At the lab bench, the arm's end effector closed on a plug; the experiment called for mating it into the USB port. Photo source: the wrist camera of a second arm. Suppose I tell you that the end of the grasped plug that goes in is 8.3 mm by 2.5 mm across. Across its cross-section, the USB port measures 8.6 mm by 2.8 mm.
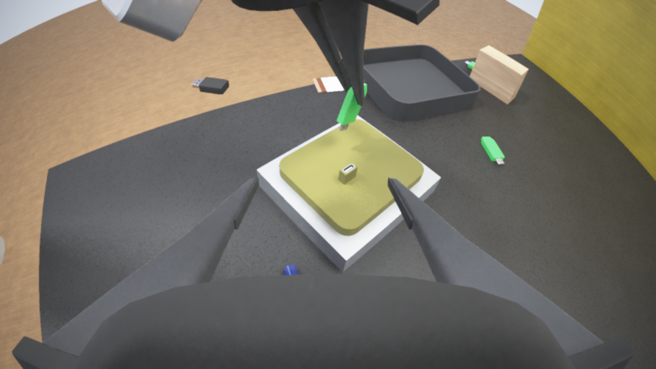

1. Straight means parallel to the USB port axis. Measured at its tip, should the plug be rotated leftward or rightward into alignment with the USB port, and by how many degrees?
Rightward, 11°

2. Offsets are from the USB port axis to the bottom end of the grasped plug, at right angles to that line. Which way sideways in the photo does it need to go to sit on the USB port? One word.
right

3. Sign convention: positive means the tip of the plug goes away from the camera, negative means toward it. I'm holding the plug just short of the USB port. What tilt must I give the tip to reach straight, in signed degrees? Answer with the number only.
13

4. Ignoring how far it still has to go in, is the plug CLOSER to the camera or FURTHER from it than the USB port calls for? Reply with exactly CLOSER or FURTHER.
FURTHER
